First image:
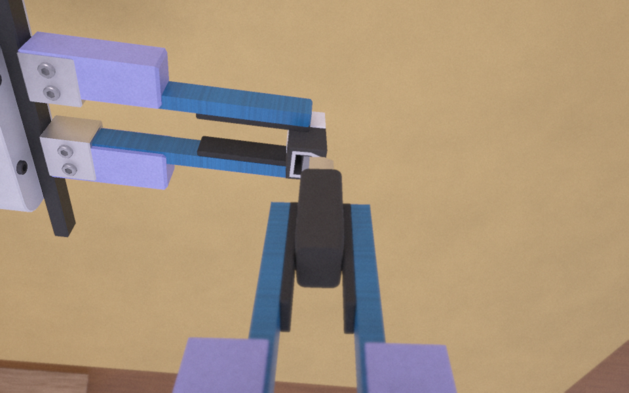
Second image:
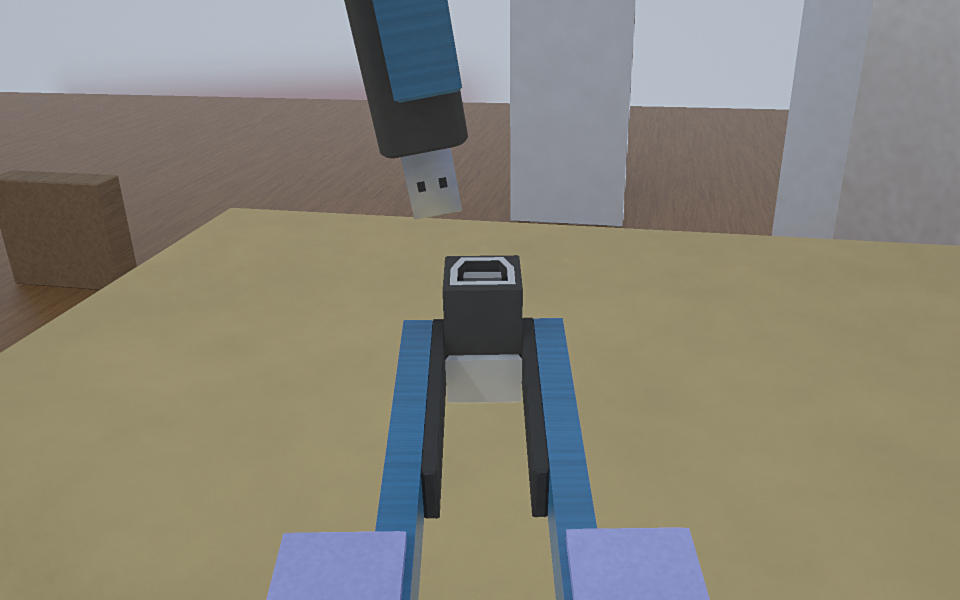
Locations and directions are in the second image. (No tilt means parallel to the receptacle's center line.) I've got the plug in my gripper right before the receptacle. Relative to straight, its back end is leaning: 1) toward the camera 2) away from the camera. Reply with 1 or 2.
1
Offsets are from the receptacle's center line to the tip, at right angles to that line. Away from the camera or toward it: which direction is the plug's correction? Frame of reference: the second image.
Toward the camera.
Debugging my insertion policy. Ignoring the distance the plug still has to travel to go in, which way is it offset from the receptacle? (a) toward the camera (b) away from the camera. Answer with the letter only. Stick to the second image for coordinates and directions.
b
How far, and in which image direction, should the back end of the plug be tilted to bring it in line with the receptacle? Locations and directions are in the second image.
8.0° to the right
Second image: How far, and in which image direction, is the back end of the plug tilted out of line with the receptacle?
8.0° to the left
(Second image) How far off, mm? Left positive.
7.4 mm
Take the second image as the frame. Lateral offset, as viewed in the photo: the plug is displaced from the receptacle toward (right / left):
Left
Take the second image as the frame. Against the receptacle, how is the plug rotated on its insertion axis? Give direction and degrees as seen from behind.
Anticlockwise 6.2°
